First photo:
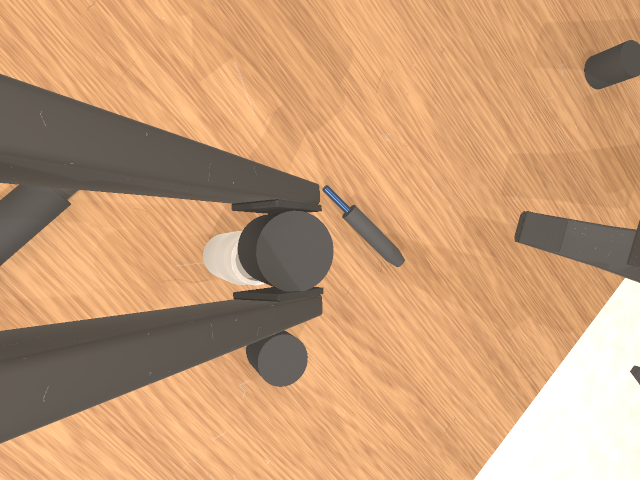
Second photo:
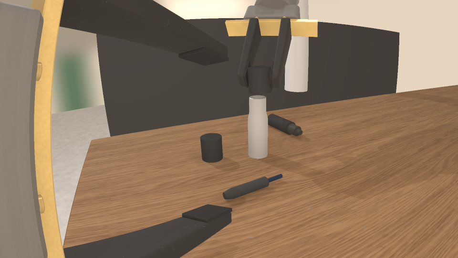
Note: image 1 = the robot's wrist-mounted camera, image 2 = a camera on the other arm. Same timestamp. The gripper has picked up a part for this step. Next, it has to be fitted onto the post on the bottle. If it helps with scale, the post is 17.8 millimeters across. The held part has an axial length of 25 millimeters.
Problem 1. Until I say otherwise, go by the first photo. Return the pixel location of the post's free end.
(256, 259)
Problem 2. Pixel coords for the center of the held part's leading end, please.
(271, 248)
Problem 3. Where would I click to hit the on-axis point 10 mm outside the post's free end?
(264, 260)
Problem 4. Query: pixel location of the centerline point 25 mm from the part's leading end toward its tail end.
(296, 251)
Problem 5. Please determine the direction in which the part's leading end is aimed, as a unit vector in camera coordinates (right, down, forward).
[-0.37, -0.02, 0.93]
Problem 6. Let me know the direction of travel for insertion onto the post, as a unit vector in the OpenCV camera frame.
[-0.36, 0.01, 0.93]
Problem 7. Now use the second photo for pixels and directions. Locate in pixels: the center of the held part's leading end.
(260, 91)
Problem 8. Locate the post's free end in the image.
(257, 97)
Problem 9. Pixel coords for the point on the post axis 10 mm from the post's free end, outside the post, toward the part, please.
(257, 87)
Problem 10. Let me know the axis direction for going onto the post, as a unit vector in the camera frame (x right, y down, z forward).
[0.04, 0.94, 0.33]
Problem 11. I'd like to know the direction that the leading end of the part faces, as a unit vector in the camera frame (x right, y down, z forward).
[0.07, 0.94, 0.33]
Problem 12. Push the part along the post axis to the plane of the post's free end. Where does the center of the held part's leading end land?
(260, 97)
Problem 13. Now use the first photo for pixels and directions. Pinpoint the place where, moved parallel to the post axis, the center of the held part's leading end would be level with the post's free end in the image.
(267, 248)
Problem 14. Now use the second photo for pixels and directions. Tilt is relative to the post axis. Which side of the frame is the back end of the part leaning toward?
Left
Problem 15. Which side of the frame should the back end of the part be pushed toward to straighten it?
Right
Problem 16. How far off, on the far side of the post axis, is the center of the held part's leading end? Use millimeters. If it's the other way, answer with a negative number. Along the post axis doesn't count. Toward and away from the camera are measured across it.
-4.3
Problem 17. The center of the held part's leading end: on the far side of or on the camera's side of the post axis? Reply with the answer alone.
Camera's side
